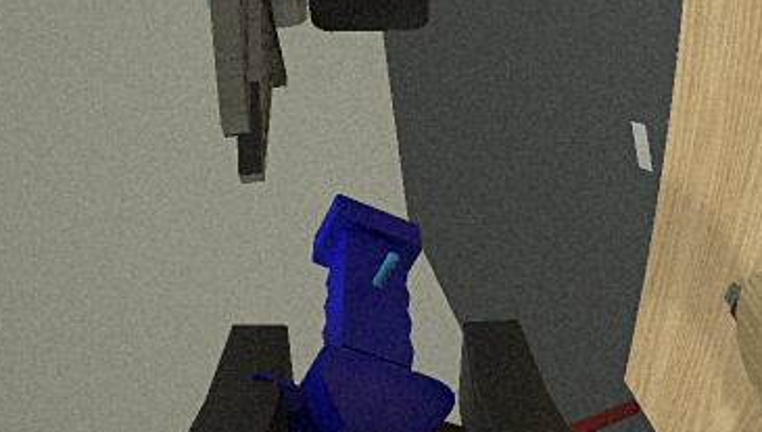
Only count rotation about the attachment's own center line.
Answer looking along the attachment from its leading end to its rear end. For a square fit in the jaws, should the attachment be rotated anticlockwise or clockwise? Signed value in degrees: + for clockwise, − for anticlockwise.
26
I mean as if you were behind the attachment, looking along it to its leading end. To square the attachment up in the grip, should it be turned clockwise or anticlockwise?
Anticlockwise
